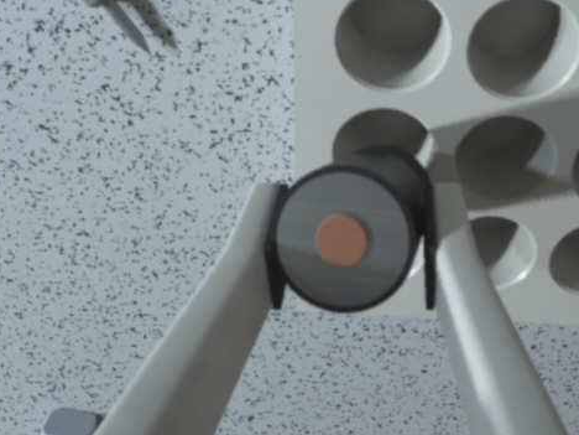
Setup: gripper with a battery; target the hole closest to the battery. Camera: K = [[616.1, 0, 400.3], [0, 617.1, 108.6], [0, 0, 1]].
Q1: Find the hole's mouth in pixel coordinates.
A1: (385, 154)
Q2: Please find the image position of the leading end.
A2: (381, 195)
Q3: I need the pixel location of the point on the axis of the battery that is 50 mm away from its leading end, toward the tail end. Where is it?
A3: (351, 229)
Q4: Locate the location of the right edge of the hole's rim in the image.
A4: (434, 156)
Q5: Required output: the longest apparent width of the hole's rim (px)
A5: 99 px
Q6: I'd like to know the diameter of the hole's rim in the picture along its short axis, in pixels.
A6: 84 px
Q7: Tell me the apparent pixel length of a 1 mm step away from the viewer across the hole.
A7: 2.5
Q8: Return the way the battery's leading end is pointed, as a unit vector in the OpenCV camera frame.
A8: [0.11, -0.02, 0.99]
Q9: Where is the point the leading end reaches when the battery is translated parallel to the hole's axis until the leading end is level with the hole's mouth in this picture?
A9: (382, 167)
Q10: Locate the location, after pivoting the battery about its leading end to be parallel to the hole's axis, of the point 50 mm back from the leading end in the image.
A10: (376, 315)
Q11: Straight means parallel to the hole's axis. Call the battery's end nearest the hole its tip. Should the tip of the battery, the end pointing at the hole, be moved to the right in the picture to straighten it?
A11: No
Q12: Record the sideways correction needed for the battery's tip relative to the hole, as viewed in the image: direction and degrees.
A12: Left, 7.7°
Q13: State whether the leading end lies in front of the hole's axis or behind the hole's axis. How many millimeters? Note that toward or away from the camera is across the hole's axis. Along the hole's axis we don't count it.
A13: behind, 5 mm
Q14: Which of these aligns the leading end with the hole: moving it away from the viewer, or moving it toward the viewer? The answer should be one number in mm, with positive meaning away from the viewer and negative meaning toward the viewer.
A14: -5
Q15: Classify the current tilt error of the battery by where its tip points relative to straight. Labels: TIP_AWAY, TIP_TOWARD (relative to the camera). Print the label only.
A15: TIP_AWAY
